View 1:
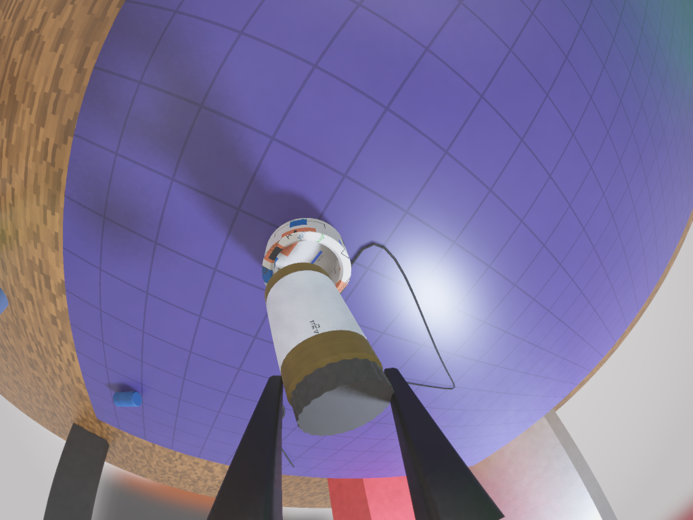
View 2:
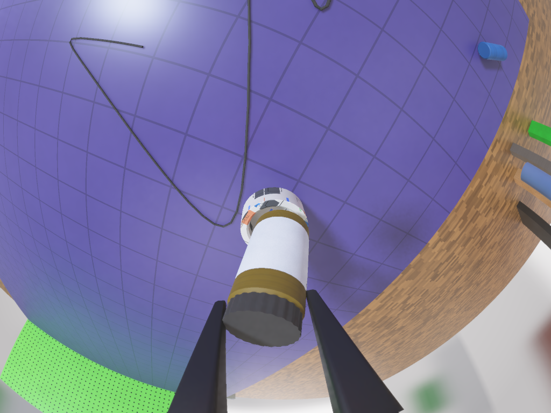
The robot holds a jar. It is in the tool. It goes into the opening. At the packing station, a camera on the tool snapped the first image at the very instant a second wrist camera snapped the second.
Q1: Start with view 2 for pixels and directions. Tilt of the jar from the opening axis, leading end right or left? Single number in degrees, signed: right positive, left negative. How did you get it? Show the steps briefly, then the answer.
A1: Leading end at (282, 231)
50 mm back along its center line: (273, 274)
If it were straight, that would be at (287, 274)
The difference has a component of 14.6 px left
At about 1.46 px/mm, that's 14.6 / 1.46 = 10.0 mm
Its tail end leans asin(10.0 / 50) = 12° that way, so its leading end points right
Final answer: 12

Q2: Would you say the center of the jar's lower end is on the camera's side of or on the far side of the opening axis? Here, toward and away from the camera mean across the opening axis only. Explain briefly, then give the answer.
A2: View 2: leading end at (282, 231), opening at (274, 230)
View 1: leading end at (298, 291), opening at (306, 273)
Let g be the gap along the axis, d the offset away from view 2's camera, and s the offset to the right in view 2
s ≈ 6.4 mm
In view 2 it looks 2.0 mm out along the axis: 0.59 g + 0.81 d - 0.02 s = 2.0
In view 1 it looks 12.1 mm out along the axis: 0.53 g - 0.85 d + 0.03 s = 12.1
Solving: g = 12.3 mm, d = -6.3 mm
Final answer: Camera's side
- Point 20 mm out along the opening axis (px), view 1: (307, 289)
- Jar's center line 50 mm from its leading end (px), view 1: (318, 343)
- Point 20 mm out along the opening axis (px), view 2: (275, 243)
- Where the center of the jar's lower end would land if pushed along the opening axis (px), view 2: (280, 223)
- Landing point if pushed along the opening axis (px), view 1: (298, 281)
